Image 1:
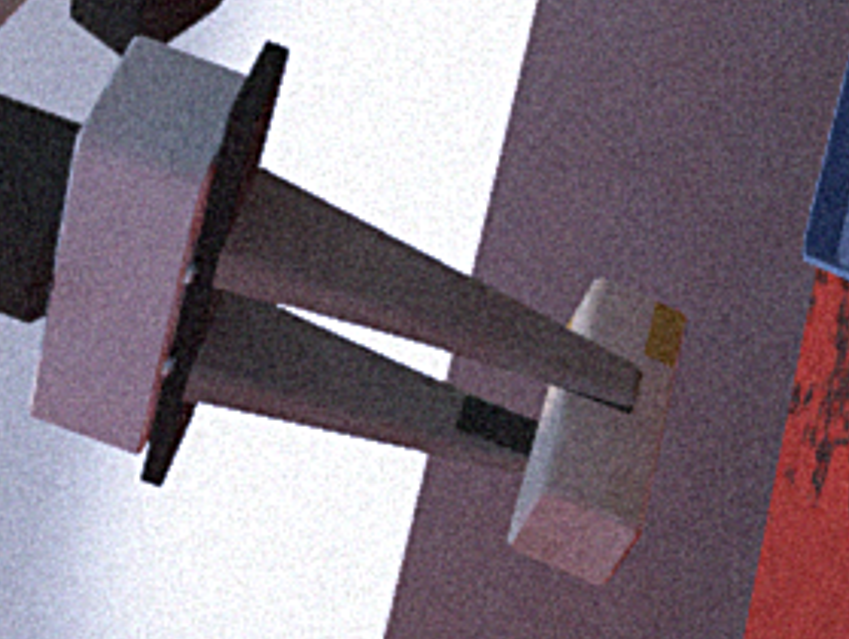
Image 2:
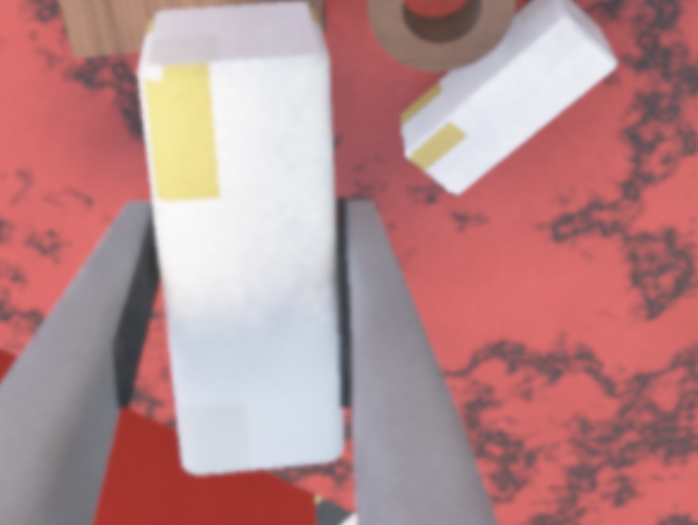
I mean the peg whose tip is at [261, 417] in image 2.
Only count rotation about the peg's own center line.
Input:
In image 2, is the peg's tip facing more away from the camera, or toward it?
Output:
away
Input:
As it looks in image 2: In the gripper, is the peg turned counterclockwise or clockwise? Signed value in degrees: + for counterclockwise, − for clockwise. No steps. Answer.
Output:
5
